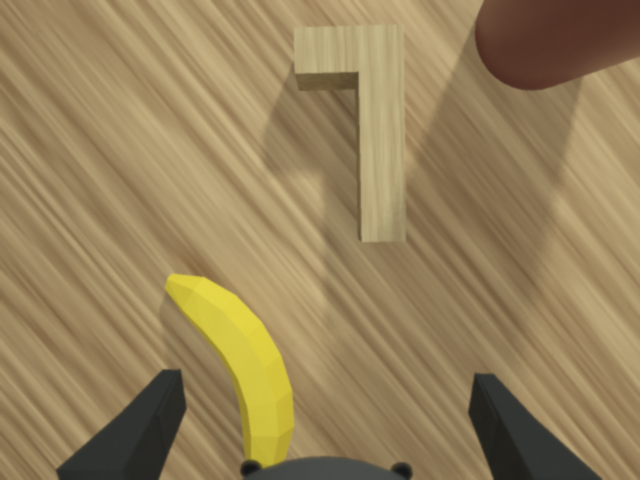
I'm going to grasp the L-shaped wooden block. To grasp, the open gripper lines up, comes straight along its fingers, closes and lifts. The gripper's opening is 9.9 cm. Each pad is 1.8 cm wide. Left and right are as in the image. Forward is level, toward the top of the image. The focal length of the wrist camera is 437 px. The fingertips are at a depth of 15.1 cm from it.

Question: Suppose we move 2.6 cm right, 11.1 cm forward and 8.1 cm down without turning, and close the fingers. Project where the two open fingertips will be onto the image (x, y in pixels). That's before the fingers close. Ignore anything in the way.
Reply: (282, 117) and (474, 117)

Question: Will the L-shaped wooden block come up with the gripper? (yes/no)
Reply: yes
